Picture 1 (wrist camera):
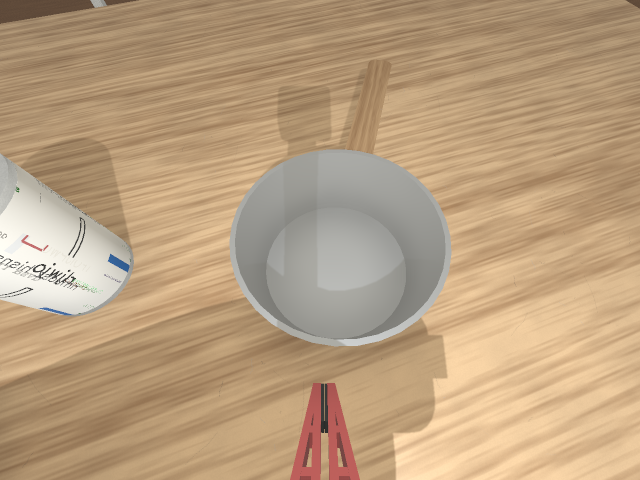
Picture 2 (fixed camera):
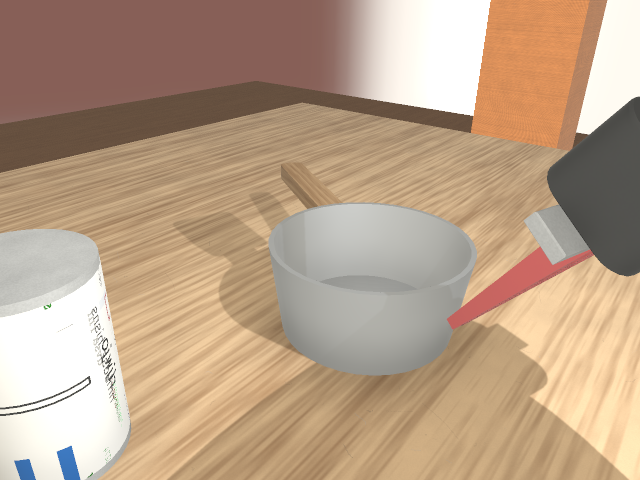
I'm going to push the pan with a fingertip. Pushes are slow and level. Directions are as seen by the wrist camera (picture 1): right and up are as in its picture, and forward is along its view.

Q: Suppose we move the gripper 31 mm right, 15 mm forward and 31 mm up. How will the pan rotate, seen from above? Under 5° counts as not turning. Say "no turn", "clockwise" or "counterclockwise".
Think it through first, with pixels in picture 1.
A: The push goes from (324, 388) to (376, 321).
In picture 1, it goes mostly up.
The center of mass is at (338, 246). Projected to the push's height, it's at (340, 227).
The push's line passes right of the center of mass.
Pushing up, right of the center of mass, turns it counterclockwise.
Answer: counterclockwise

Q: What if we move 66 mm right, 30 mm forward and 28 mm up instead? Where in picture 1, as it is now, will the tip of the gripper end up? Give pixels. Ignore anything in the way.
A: (426, 319)

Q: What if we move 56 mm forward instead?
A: (323, 347)

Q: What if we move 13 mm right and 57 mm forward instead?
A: (341, 347)

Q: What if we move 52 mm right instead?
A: (421, 388)

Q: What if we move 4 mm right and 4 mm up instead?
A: (332, 381)
